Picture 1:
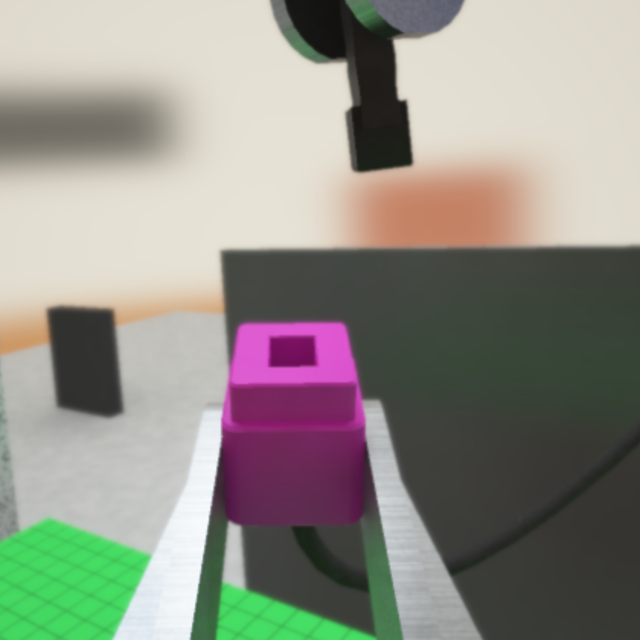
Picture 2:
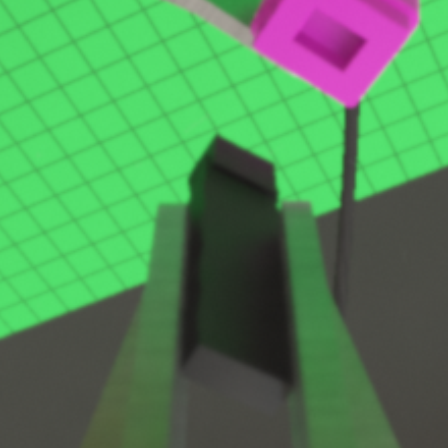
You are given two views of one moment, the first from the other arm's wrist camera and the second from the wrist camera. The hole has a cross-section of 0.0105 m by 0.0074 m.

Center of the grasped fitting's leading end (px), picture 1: (380, 169)
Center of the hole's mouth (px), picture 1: (292, 350)
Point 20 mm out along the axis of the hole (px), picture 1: (290, 228)
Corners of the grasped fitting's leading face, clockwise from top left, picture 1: (352, 171), (400, 165), (412, 166), (359, 173)
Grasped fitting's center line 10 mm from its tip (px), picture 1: (372, 92)
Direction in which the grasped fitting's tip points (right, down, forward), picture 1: [0.13, 0.98, 0.17]
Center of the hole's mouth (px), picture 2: (329, 40)
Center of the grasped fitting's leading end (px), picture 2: (233, 164)
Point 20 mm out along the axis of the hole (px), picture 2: (316, 95)
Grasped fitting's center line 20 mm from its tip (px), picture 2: (234, 249)
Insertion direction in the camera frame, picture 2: [0.20, -0.41, 0.89]
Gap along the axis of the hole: 3.0 cm
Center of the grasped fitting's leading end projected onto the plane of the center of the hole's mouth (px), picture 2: (265, 74)
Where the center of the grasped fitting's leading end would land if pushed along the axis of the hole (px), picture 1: (374, 365)
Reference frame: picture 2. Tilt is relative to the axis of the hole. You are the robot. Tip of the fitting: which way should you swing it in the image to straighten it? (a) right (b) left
a
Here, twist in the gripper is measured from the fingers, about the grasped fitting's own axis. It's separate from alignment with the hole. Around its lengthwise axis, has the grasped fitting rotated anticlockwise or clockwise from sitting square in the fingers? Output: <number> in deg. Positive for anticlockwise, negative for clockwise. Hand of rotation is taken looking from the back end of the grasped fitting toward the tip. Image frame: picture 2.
-31
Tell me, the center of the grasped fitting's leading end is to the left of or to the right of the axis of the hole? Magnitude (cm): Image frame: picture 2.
0.9 cm left
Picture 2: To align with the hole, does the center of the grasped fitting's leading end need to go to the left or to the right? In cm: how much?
0.9 cm right
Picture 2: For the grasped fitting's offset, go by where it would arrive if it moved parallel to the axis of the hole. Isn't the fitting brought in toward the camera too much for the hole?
No
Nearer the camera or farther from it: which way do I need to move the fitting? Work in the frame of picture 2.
Nearer the camera.
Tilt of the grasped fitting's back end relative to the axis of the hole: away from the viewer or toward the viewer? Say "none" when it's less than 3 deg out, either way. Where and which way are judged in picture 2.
Toward
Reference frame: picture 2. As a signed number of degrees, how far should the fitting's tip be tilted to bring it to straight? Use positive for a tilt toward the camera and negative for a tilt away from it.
+4°
